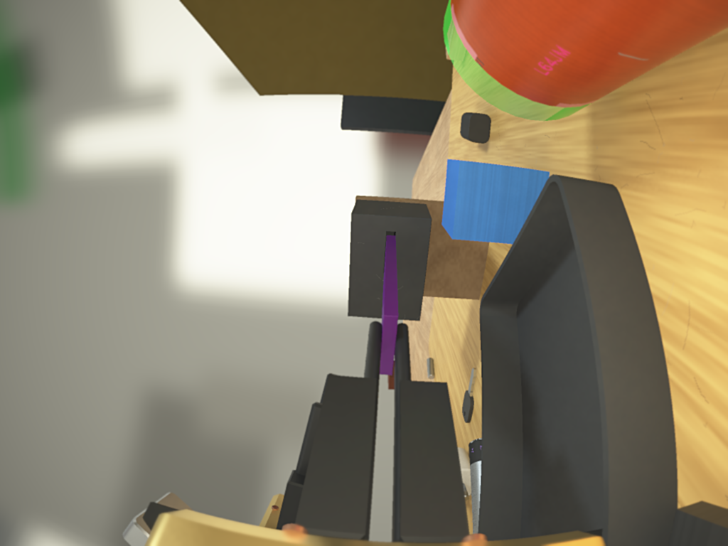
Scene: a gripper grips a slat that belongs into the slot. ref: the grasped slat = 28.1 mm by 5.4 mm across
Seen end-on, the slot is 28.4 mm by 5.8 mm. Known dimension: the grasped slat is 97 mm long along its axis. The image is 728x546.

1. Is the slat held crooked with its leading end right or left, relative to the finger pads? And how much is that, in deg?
0°
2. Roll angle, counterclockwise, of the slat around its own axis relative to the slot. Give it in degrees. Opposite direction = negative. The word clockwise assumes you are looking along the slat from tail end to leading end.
0
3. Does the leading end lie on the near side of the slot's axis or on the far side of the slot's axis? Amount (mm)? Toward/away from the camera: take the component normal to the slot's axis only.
near side, 0.1 mm
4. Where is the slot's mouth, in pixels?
x=389, y=253
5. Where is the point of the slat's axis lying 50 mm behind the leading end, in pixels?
x=389, y=293
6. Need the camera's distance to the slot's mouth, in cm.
24.3 cm
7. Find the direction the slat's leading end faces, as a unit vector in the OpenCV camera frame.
[0.07, -0.40, 0.92]
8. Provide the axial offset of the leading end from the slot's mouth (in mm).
7.3 mm
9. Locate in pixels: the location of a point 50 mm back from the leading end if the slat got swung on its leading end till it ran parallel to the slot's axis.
x=388, y=293
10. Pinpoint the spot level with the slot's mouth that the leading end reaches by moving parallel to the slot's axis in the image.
x=389, y=252
